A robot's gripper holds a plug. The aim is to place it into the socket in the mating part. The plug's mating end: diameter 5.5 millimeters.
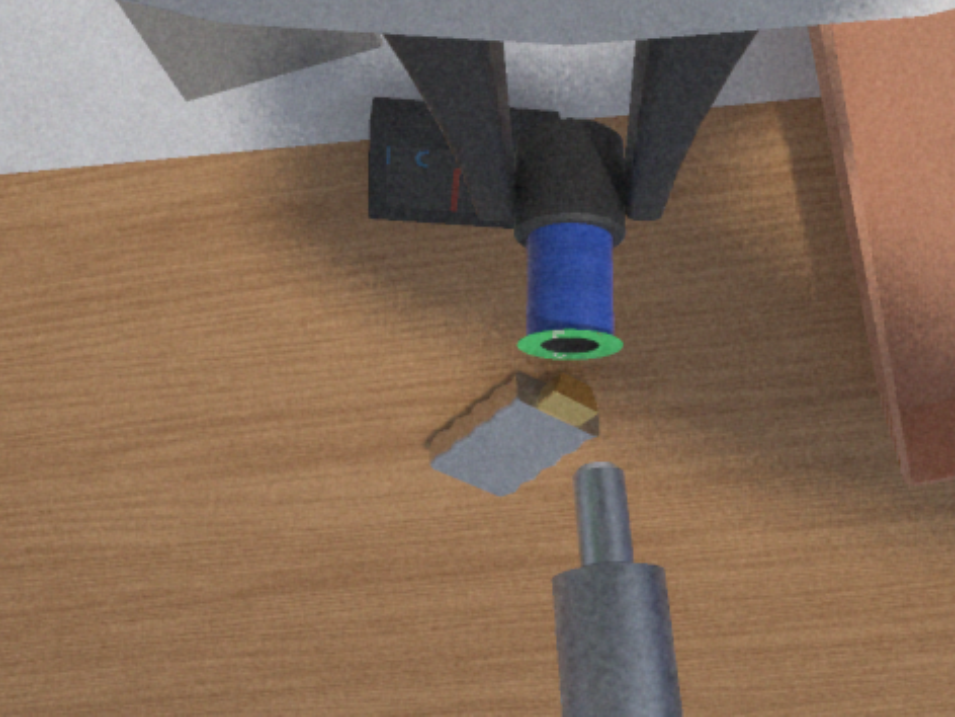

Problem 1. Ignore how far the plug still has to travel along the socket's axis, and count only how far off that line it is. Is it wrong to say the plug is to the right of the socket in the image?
No
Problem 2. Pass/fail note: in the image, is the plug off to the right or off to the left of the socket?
Off to the right
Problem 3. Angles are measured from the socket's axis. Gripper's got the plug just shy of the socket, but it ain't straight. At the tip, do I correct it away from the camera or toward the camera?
Toward
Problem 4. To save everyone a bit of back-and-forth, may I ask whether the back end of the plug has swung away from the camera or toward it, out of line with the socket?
Toward
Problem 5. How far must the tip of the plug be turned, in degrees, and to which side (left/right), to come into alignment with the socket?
4.9 degrees, right
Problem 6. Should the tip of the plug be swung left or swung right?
It should be swung right.
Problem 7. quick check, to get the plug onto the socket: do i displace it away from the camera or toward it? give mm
toward the camera, 5 mm
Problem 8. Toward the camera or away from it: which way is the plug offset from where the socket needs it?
Away
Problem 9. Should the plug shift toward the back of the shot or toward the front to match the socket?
Toward the front
